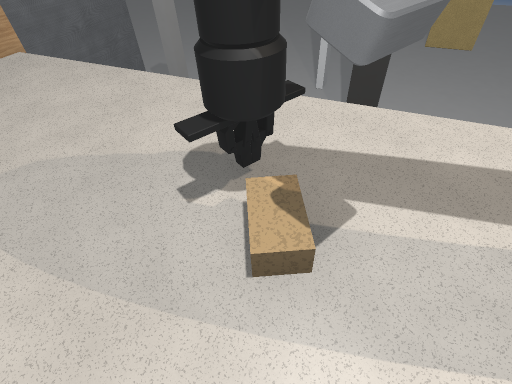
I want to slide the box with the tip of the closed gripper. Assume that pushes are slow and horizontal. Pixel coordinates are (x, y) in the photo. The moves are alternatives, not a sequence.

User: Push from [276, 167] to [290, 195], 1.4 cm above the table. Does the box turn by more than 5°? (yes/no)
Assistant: yes

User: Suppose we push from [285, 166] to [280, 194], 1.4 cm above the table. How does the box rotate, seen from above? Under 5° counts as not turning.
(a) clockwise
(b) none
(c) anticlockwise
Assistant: b
